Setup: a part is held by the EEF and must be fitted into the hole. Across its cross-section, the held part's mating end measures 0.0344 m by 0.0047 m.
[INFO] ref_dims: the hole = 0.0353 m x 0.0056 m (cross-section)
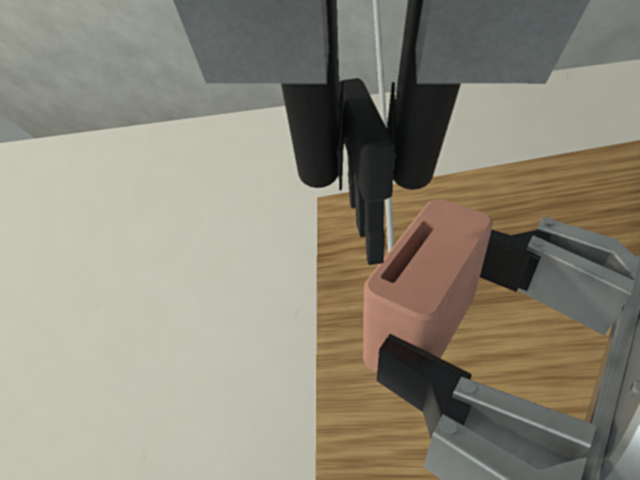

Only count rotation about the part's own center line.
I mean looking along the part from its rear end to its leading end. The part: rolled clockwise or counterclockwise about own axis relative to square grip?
Counterclockwise
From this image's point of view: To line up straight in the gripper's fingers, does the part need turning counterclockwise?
No
